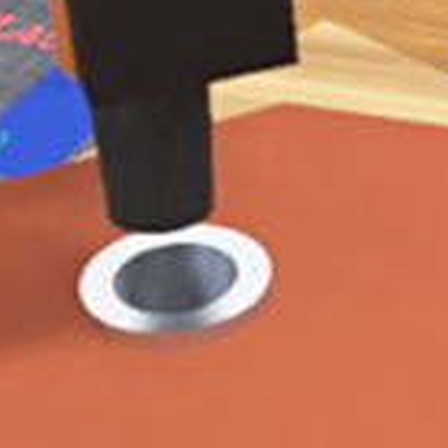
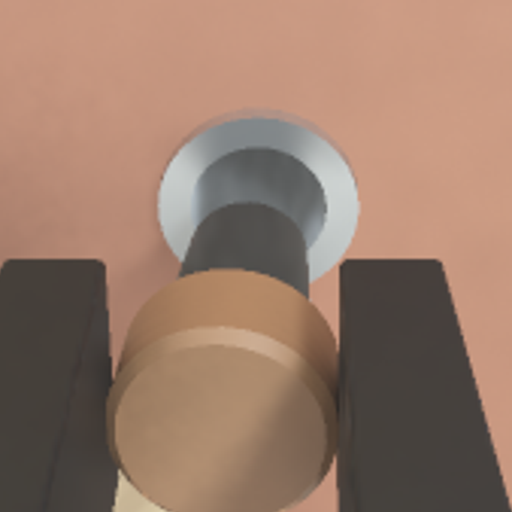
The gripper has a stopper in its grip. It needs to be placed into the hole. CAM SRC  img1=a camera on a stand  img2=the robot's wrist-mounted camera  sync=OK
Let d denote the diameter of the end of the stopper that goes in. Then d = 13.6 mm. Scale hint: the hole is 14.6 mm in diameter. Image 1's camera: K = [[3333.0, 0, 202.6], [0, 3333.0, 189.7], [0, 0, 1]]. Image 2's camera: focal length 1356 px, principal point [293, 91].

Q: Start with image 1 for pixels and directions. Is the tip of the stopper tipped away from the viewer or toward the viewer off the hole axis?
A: toward

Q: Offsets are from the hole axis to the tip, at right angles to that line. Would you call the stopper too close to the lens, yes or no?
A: No

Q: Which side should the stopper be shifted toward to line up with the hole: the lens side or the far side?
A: the lens side
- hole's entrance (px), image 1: [175, 277]
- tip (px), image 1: [160, 208]
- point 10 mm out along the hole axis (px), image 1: [165, 203]
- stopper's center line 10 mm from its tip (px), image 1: [152, 129]
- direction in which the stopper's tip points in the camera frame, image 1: [0.08, 0.87, 0.49]
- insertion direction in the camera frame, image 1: [0.11, 0.84, 0.53]
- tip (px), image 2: [248, 255]
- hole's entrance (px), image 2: [258, 209]
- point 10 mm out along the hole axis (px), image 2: [256, 257]
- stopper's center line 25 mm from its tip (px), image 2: [225, 400]
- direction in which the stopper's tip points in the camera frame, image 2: [0.04, -0.37, 0.93]
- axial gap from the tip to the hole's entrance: 8.9 mm
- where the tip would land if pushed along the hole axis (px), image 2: [251, 212]
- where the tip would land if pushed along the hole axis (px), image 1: [170, 274]

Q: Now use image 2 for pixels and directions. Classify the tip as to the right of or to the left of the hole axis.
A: left

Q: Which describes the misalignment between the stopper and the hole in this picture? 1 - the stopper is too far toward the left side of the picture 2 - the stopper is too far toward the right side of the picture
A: 1
